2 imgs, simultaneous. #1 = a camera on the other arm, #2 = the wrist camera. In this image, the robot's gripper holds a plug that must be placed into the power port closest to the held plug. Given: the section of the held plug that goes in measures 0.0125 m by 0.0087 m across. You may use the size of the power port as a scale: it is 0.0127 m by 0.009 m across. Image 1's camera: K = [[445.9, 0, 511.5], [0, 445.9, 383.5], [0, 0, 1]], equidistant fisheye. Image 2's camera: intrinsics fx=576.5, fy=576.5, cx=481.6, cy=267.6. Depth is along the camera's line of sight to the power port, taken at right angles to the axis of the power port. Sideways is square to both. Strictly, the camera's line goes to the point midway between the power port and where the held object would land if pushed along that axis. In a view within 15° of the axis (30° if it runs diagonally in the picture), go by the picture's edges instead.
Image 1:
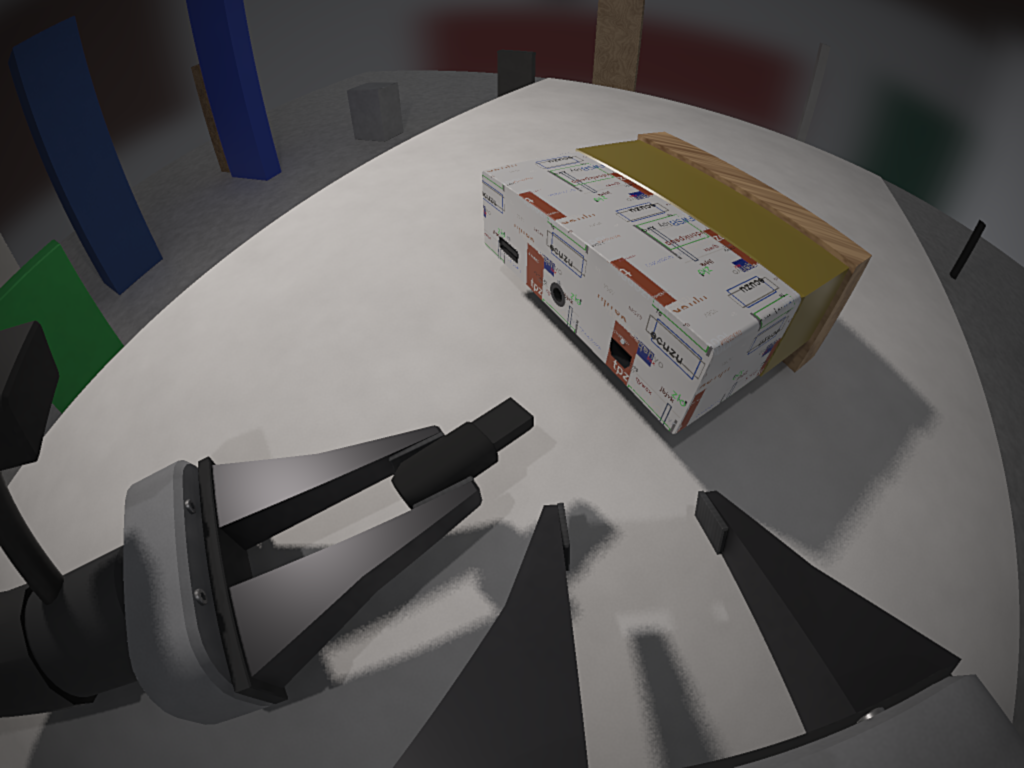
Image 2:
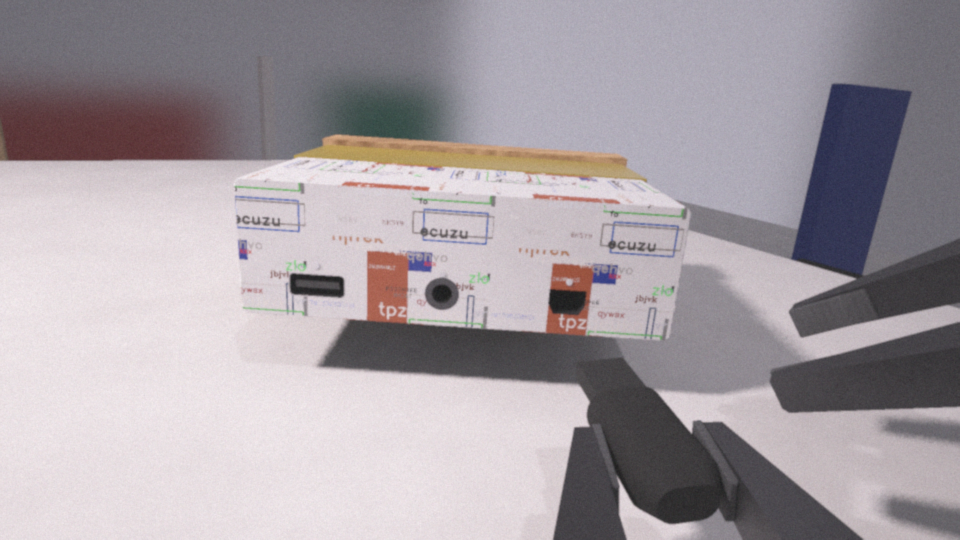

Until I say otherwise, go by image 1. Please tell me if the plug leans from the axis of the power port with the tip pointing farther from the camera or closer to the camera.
Farther

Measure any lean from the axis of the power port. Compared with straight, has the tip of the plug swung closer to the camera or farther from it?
farther

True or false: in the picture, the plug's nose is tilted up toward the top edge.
True

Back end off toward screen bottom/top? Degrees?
Toward screen bottom, 7°

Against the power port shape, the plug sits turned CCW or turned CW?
CCW
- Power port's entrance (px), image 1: (619, 354)
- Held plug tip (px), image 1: (522, 414)
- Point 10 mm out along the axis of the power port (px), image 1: (600, 363)
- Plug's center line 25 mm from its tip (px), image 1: (465, 452)
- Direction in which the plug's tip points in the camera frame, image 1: [0.77, -0.48, 0.42]
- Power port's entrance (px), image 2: (566, 302)
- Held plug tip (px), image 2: (599, 374)
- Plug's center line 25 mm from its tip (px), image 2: (634, 425)
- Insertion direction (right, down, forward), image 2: [0.02, -0.29, 0.96]
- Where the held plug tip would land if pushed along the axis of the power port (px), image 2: (575, 309)
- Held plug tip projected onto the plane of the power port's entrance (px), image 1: (623, 363)

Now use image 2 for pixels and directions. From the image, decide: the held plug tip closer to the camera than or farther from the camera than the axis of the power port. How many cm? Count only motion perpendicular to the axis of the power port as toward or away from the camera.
0.34 cm farther

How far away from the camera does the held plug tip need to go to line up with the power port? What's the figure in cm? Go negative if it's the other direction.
-0.34
